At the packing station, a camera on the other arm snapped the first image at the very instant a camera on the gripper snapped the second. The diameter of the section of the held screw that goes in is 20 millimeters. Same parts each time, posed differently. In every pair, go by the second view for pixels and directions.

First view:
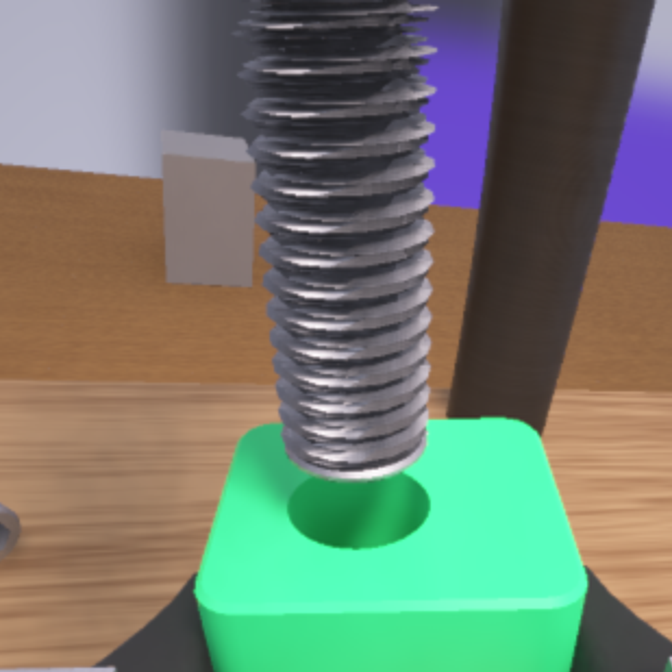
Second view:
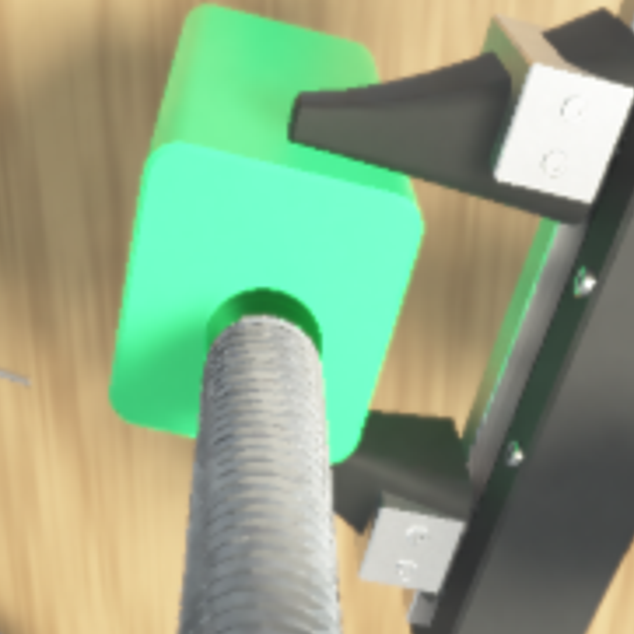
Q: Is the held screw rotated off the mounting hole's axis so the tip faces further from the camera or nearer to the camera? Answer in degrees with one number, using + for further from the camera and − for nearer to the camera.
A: 0

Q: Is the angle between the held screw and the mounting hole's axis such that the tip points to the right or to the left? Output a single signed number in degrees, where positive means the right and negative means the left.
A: 0

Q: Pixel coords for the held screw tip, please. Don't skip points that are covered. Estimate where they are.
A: [262, 370]

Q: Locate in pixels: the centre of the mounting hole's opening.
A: [262, 345]

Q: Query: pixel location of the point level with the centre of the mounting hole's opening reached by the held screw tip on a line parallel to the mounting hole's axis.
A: [262, 345]

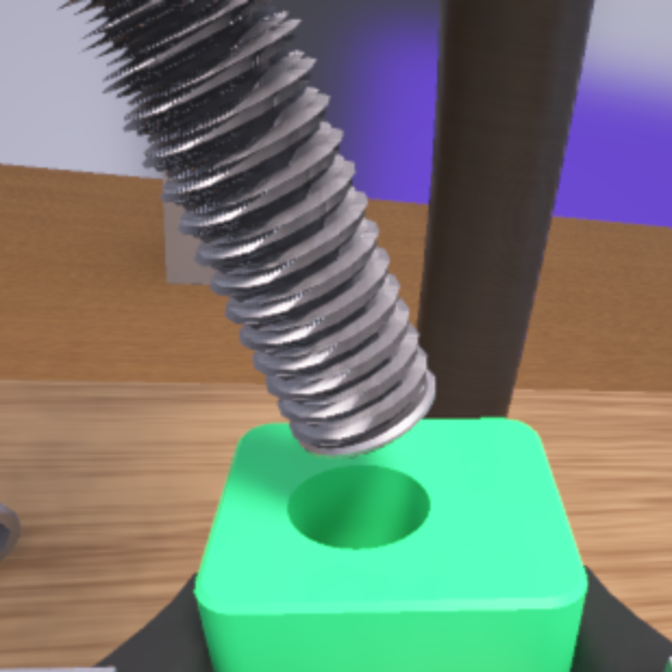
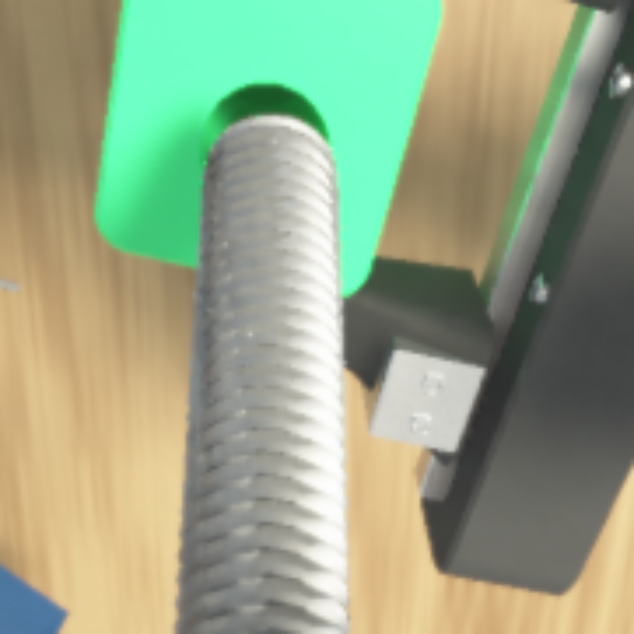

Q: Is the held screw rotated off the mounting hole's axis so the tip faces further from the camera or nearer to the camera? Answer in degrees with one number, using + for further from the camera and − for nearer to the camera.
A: -20

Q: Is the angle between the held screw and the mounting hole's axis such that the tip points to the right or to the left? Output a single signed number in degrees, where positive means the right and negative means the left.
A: 1

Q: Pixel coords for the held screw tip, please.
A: [270, 172]

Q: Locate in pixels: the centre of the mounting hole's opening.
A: [265, 153]

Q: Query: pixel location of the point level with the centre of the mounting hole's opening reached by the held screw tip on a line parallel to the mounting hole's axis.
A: [270, 143]

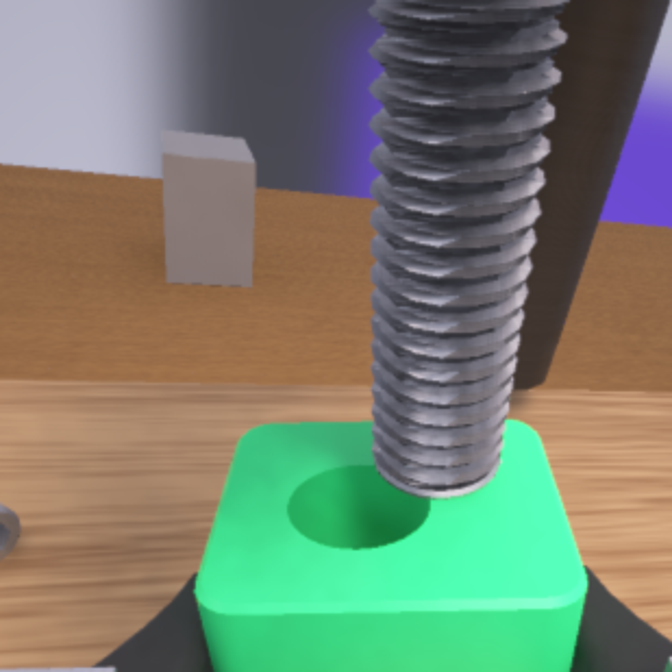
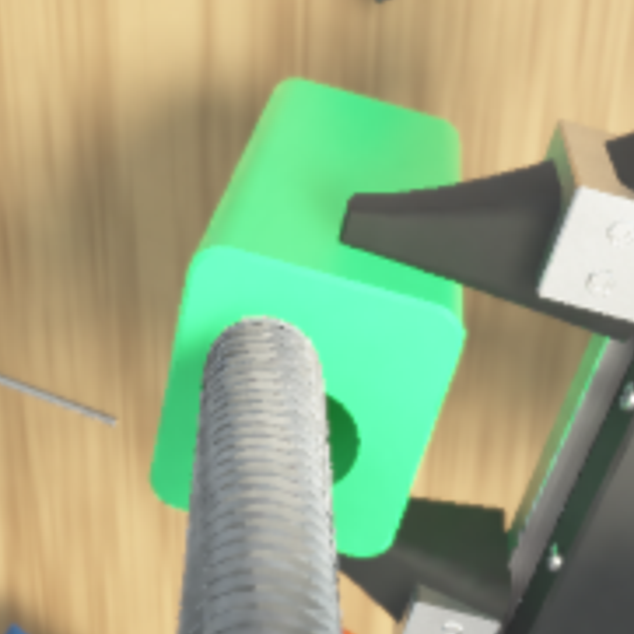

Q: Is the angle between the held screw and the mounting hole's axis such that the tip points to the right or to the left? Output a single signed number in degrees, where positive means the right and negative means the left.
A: -7

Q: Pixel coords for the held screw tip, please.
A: [262, 370]

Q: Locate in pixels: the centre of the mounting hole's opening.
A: [300, 441]

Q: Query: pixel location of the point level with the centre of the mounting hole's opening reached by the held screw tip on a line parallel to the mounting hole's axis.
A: [263, 367]

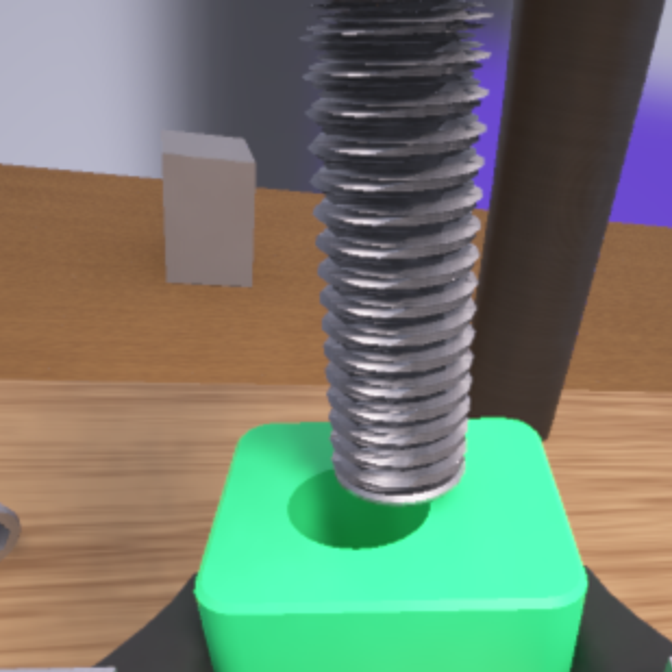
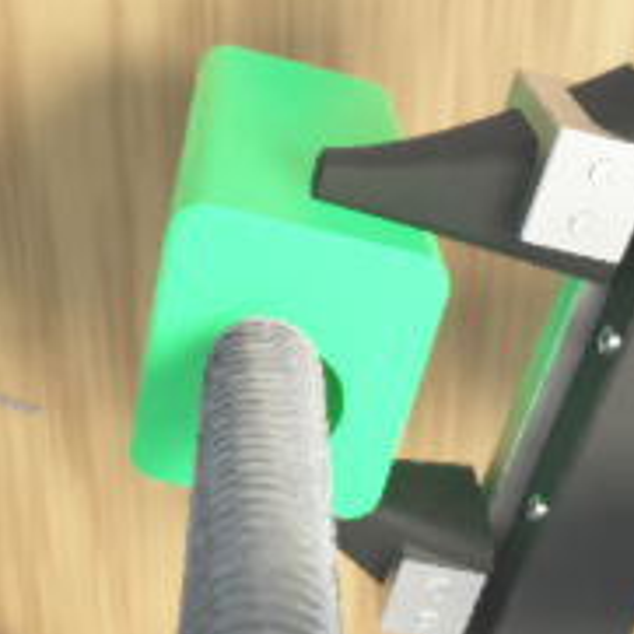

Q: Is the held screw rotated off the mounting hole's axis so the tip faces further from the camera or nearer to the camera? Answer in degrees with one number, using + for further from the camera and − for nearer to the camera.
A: 0

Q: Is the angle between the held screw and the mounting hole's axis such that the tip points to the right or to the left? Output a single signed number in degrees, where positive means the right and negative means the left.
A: 0

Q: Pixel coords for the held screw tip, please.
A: [262, 370]

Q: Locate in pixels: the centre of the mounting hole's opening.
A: [285, 403]

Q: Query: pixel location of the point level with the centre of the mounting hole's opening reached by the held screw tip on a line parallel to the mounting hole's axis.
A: [262, 364]

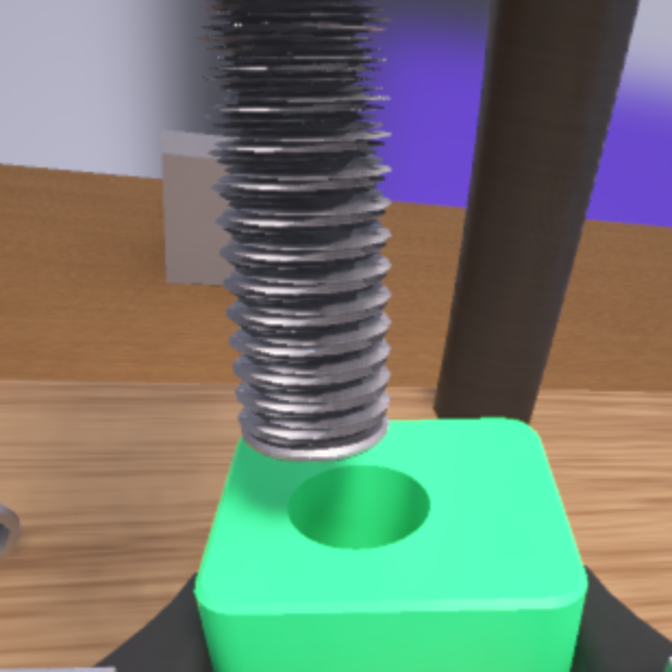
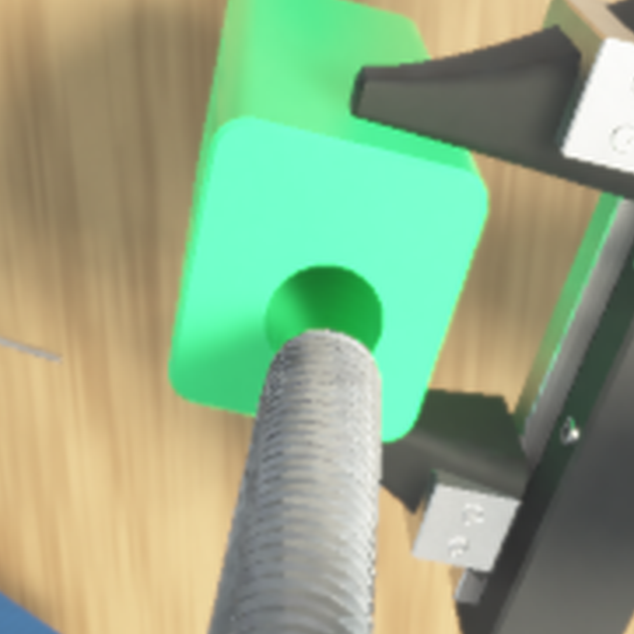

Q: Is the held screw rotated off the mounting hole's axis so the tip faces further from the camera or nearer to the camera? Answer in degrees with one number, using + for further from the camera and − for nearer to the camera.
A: 3

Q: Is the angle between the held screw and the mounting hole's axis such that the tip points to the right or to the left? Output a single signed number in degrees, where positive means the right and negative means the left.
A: 5

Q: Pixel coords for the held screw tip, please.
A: [323, 384]

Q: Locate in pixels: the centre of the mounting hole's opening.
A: [324, 322]

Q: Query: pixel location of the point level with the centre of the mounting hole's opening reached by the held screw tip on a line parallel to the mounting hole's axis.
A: [321, 351]

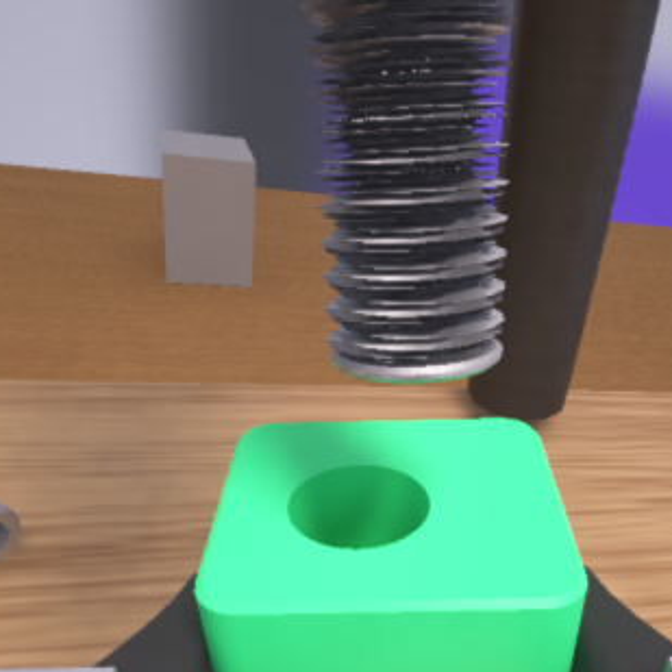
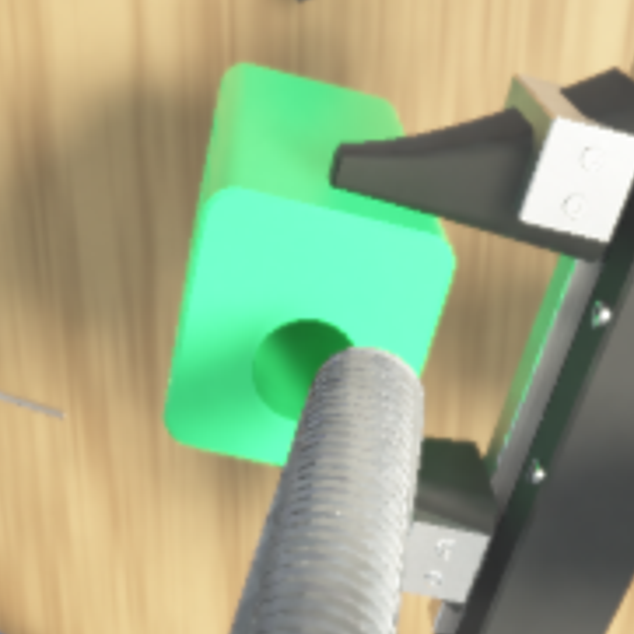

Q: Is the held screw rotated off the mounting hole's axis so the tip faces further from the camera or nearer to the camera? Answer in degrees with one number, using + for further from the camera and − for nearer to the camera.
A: 2

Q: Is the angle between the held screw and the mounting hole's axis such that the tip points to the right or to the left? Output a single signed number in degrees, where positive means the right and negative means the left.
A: 9

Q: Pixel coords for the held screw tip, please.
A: [366, 400]

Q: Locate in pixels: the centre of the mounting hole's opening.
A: [306, 371]

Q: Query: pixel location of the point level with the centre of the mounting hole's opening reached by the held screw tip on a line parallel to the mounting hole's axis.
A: [357, 342]
